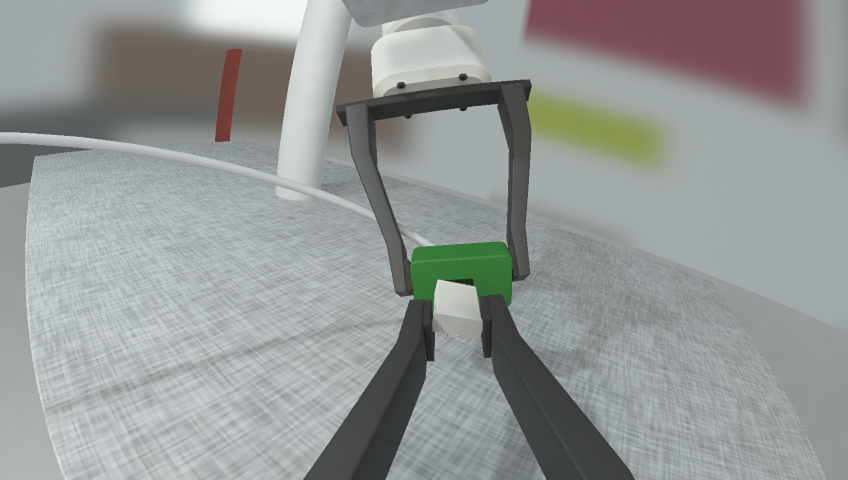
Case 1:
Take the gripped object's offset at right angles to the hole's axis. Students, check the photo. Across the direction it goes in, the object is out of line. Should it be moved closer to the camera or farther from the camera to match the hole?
Farther

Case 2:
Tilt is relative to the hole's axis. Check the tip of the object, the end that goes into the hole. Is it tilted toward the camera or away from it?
Away from it

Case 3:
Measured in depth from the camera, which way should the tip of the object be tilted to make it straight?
Toward the camera

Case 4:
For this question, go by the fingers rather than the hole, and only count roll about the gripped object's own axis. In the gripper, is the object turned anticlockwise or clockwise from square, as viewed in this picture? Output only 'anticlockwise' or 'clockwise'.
clockwise

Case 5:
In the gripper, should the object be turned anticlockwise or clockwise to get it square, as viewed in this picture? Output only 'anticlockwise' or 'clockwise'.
anticlockwise

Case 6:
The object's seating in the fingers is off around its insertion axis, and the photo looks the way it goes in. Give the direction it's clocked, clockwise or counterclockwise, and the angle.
clockwise, 16°

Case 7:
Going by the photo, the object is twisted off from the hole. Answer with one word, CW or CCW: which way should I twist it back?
CCW

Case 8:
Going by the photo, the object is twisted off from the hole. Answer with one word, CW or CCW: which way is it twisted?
CW

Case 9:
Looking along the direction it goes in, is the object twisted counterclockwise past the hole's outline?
No.
